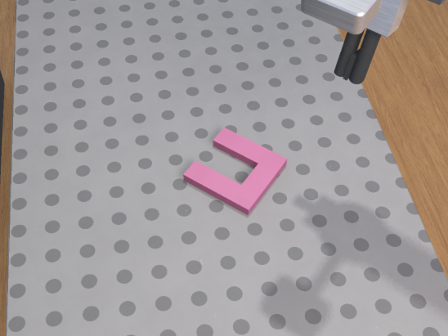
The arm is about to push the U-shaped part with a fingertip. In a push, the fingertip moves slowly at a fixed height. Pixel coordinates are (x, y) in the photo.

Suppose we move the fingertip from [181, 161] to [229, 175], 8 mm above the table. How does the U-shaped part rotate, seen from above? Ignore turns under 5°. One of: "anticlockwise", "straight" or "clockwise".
anticlockwise
